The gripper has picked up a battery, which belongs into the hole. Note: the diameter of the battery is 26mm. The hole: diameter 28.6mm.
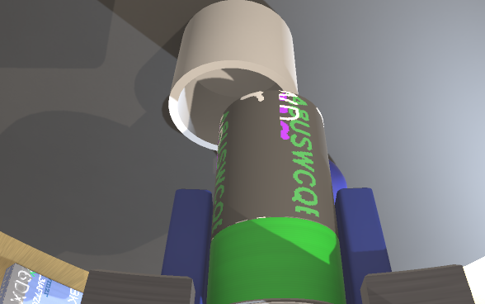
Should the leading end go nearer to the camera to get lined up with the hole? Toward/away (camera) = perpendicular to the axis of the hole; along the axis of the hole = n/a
Yes
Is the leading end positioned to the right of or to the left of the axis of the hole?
Right
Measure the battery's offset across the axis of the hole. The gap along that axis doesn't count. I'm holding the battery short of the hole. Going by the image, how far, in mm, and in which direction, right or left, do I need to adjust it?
9.6 mm, left
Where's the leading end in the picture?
(271,127)
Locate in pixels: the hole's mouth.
(233,111)
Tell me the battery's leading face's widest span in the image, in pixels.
103 px
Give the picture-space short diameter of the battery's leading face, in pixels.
70 px
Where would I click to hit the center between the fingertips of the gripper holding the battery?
(273,206)
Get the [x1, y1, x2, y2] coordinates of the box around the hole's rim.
[177, 68, 289, 147]
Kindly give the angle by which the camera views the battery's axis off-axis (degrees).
47°
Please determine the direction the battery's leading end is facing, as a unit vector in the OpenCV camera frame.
[0.00, -0.62, 0.78]
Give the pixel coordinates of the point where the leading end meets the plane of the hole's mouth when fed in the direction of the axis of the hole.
(271,117)
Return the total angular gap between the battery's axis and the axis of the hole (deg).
0°
